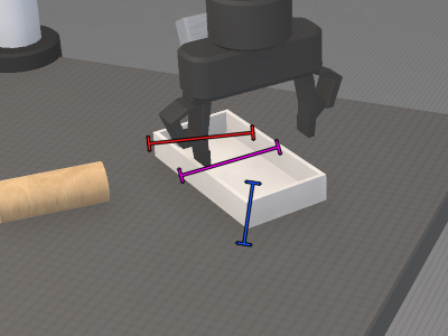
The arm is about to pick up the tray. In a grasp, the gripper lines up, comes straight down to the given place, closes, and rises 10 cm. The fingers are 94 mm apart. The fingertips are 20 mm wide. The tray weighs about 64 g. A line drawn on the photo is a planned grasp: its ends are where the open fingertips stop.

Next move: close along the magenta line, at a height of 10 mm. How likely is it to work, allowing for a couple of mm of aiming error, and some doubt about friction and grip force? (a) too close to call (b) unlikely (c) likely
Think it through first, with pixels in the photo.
Open fingertips: (181, 175) and (278, 147)
Way in: clear.
The fingers overlap it by 13 mm from their tips.
Width at the pads: 76 mm
Once gripped, the pads press on it head-on.
Weight: about 64 g
Center of mass: (236, 169), 12 mm horizontally from the middle of where it's gripped
The pads can hold that.
Answer: c
